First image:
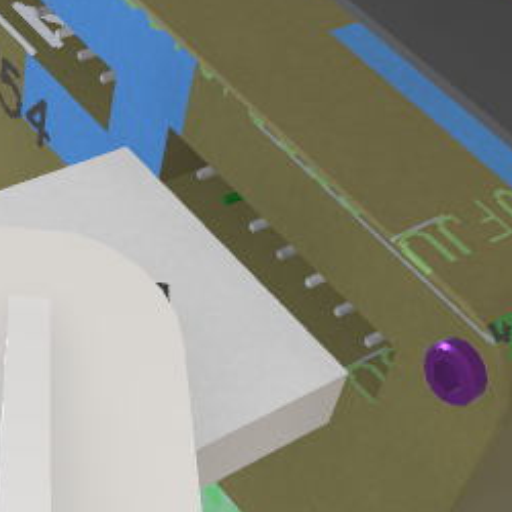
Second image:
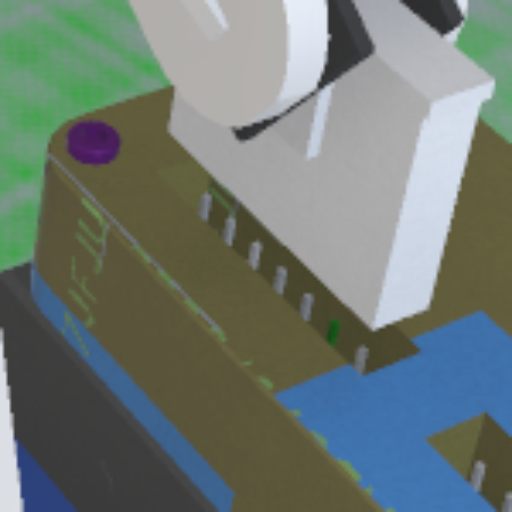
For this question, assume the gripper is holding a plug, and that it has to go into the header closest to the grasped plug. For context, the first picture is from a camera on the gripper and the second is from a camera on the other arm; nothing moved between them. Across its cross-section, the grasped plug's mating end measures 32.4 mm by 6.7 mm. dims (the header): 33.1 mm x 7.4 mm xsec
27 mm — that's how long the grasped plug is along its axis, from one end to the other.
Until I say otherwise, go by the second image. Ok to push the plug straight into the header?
Yes. It's lined up and straight, so push it straight in.
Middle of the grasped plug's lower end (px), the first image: (226, 278)
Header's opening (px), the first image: (267, 260)
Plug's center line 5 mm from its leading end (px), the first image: (183, 296)
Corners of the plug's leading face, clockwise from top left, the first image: (129, 145), (350, 371), (330, 420), (119, 198)
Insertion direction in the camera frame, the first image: [0.78, -0.38, 0.50]
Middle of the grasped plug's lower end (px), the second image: (292, 219)
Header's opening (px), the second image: (284, 258)
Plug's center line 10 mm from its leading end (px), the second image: (309, 138)
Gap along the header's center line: 5.0 mm
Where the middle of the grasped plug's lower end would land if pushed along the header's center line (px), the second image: (284, 258)
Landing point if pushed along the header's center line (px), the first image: (267, 260)
